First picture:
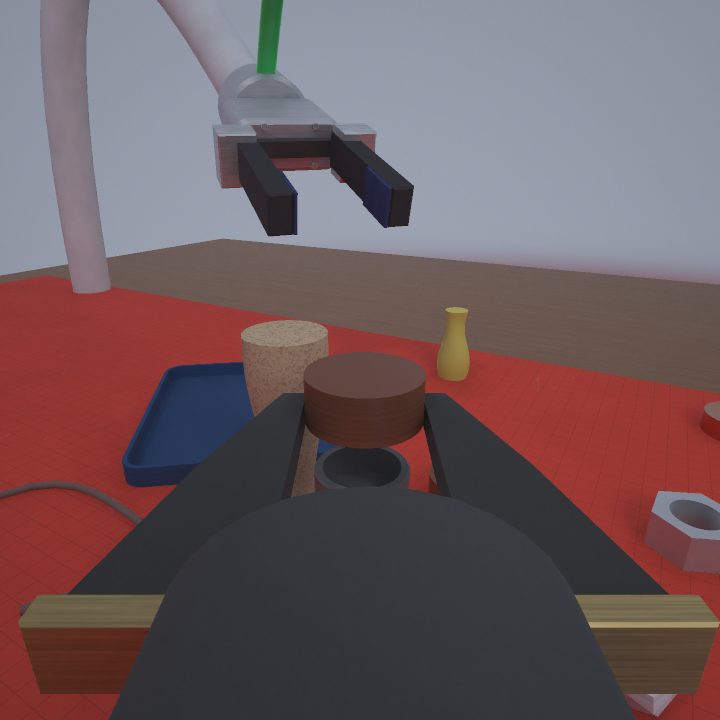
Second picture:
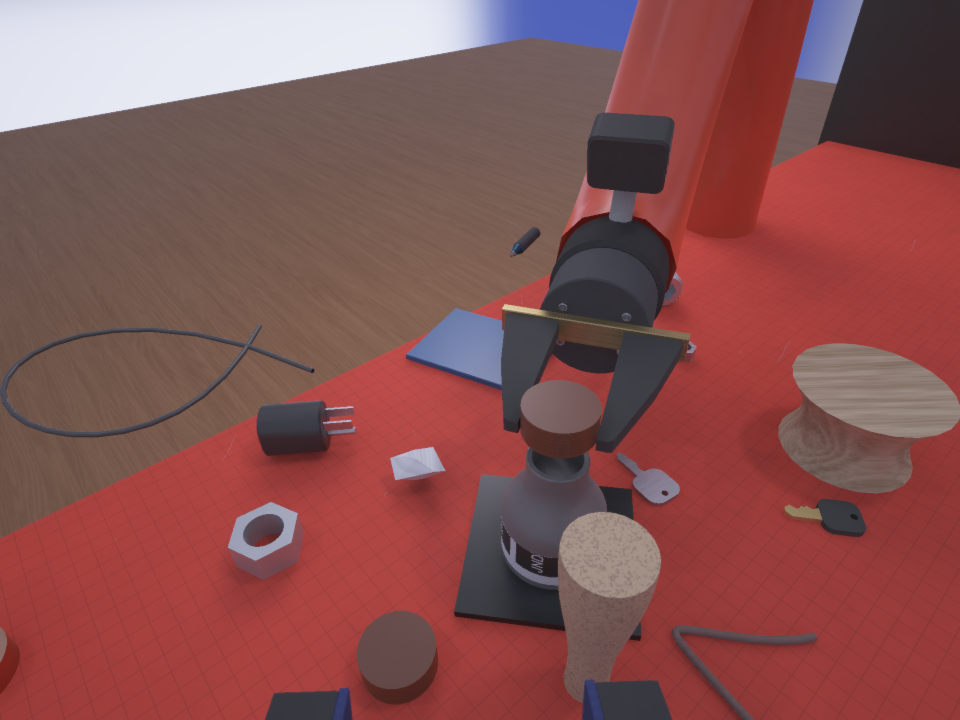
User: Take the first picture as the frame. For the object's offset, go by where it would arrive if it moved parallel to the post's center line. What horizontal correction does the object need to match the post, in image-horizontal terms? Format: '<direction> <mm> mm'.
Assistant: left 0.6 mm
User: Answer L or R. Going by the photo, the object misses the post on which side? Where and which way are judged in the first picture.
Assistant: R
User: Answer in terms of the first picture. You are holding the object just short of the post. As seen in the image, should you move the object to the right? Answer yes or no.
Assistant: No
